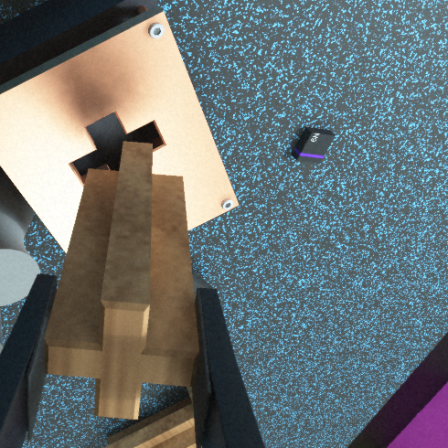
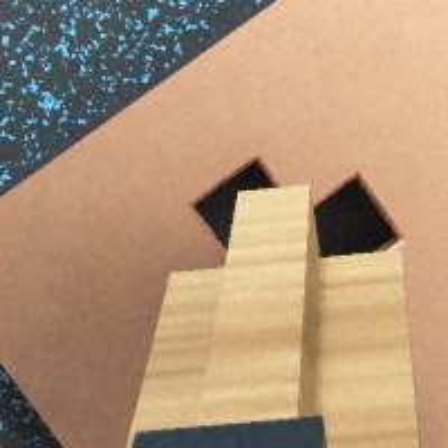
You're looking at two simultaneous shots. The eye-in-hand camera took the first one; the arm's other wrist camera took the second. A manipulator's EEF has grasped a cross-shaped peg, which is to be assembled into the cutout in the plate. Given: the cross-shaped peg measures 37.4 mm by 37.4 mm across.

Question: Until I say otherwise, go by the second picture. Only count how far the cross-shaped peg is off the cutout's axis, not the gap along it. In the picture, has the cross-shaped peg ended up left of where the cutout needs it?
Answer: Yes

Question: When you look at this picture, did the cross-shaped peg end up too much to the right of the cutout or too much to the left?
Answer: left

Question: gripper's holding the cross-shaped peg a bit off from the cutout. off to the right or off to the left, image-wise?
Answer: to the left

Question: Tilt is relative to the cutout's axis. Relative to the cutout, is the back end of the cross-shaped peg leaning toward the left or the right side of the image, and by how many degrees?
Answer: Toward the left side, 6 degrees

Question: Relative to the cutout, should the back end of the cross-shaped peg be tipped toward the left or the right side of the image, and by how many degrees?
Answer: Toward the right side, 6 degrees

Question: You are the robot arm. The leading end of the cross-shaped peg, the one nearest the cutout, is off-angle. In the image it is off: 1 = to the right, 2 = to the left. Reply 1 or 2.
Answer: 1

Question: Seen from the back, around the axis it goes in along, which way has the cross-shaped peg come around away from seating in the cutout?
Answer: Clockwise

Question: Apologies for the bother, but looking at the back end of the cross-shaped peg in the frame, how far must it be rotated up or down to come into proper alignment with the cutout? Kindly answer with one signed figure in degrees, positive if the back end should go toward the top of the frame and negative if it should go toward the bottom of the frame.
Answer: +20°

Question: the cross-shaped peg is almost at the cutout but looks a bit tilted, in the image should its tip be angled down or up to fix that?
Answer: its tip should be angled down.
